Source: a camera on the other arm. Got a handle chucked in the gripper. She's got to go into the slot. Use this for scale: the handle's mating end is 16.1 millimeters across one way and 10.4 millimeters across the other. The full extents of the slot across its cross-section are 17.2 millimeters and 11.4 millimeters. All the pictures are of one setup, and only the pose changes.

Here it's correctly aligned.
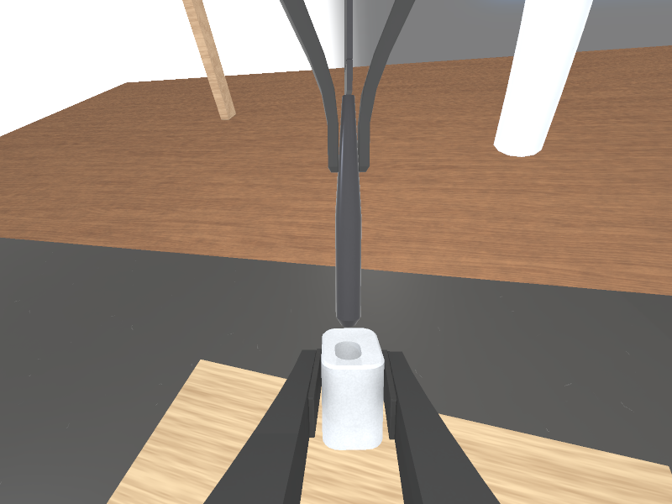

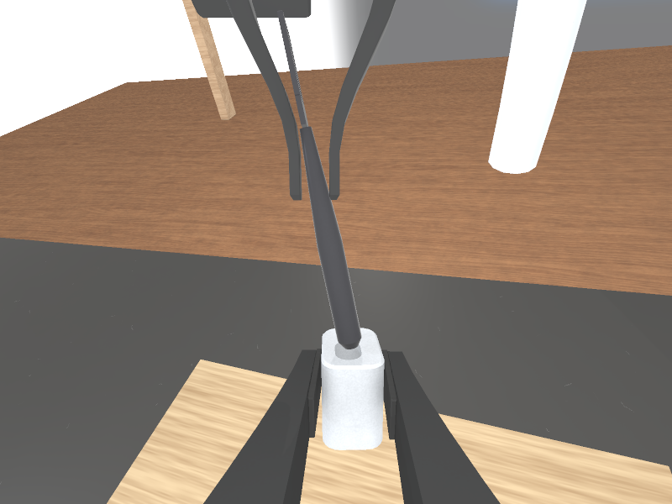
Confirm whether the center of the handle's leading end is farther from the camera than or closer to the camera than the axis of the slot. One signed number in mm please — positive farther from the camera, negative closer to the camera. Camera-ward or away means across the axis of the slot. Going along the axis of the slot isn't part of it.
-1.0
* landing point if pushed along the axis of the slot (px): (351, 351)

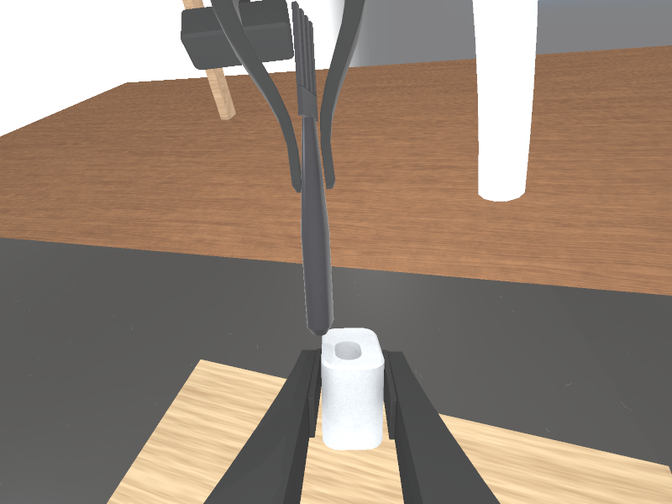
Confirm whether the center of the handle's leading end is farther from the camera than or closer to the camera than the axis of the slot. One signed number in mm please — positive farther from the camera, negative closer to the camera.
6.2
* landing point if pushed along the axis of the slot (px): (321, 343)

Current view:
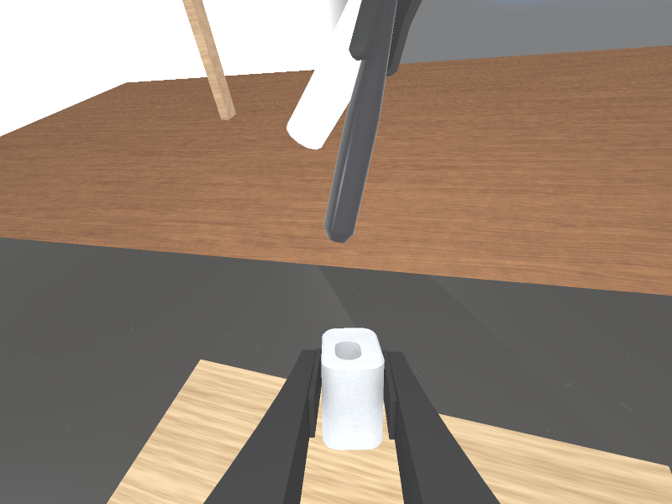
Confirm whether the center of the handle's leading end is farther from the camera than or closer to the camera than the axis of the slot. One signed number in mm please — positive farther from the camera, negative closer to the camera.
-6.1
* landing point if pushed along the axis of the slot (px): (336, 356)

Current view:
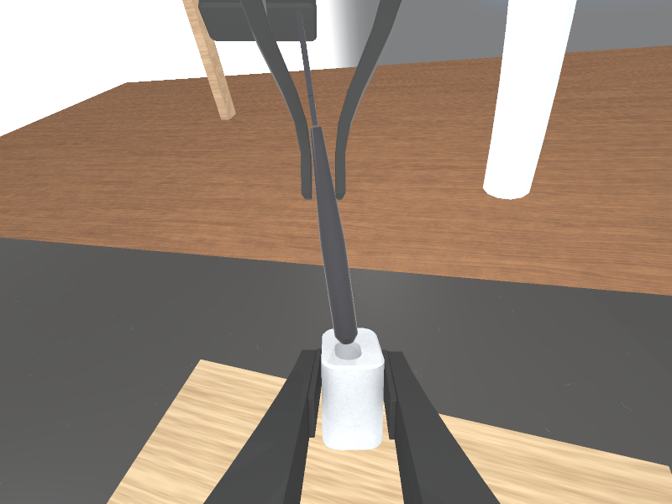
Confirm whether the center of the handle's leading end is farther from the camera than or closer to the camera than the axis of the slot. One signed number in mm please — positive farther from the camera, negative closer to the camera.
4.8
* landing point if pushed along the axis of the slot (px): (347, 345)

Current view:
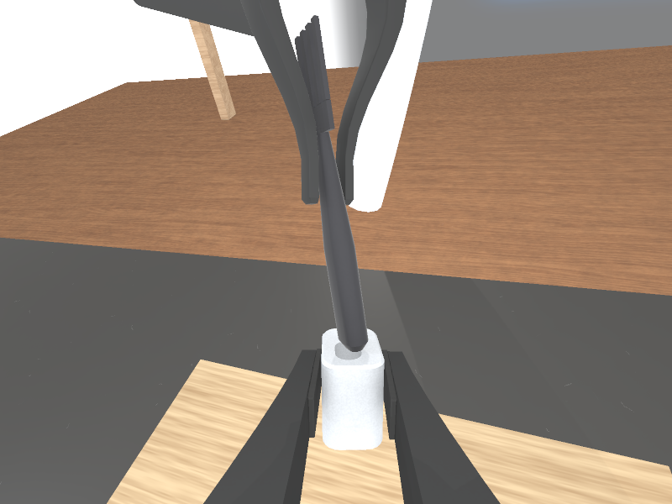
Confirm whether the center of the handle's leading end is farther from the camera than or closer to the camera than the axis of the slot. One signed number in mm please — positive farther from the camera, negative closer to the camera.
1.4
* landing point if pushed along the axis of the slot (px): (354, 348)

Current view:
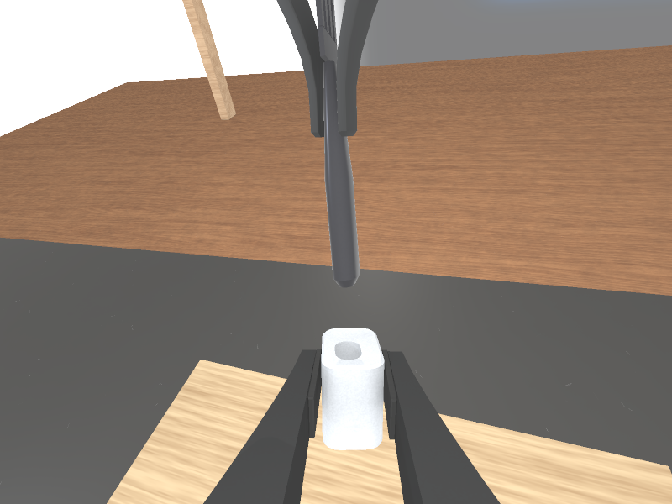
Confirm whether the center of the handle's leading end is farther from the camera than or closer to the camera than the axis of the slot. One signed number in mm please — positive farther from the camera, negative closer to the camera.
7.2
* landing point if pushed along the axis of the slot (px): (347, 342)

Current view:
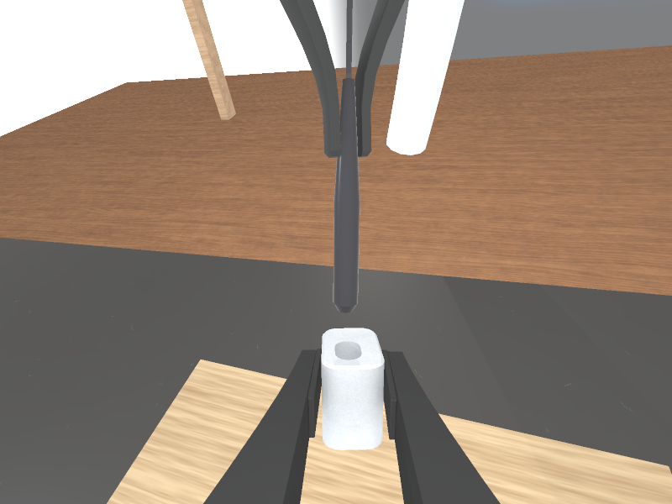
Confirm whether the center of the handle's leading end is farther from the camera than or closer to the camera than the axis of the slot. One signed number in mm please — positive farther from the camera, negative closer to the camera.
1.2
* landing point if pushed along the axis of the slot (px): (345, 348)
